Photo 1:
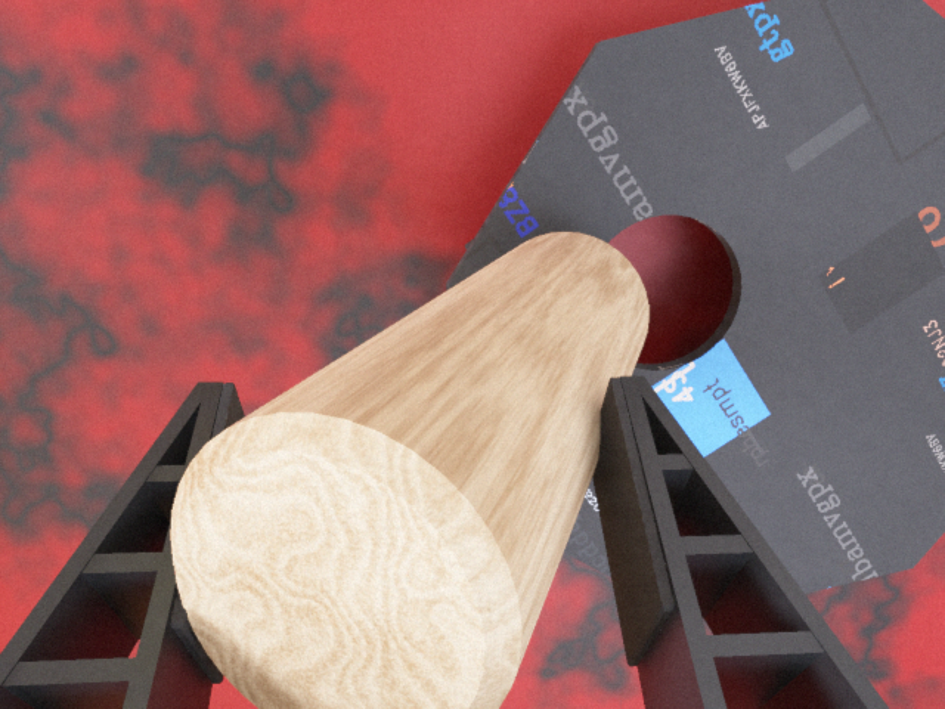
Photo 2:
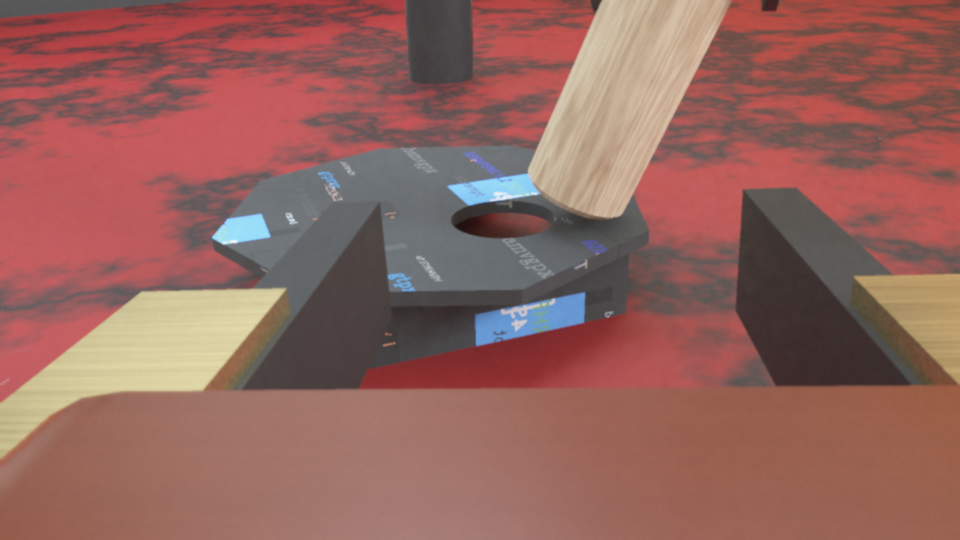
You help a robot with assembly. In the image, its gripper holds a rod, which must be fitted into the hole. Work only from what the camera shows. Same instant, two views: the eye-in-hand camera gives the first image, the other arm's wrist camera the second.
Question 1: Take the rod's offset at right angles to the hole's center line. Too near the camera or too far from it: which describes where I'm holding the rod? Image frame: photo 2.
Too near the camera.
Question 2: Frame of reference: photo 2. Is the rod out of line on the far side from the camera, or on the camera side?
On the camera side, 2.9 mm.
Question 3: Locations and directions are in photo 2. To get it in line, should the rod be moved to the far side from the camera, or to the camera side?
To the far side from the camera, 2.9 mm.
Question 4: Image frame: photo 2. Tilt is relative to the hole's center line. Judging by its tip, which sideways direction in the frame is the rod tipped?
Left
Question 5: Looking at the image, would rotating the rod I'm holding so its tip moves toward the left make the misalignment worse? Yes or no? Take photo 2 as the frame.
Yes
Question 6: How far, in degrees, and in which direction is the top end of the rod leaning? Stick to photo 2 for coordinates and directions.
22° to the right
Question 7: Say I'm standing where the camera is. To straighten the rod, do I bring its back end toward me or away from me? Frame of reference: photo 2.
Away
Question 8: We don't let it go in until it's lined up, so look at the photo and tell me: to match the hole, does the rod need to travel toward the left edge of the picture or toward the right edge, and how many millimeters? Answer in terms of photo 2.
Toward the left edge, 20.0 mm
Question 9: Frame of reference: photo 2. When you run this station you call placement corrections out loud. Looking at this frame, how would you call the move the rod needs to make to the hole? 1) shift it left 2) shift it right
1
